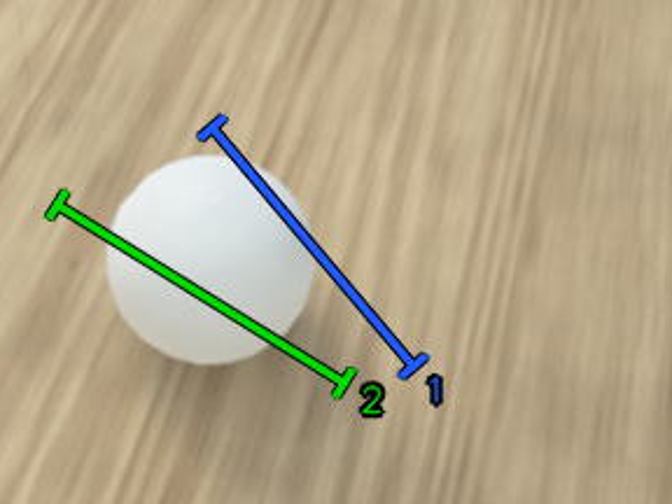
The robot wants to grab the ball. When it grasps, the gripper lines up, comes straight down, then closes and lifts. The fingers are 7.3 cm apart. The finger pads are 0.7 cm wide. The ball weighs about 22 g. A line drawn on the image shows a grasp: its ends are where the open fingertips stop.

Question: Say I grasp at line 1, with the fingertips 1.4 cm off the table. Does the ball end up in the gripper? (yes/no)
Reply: no
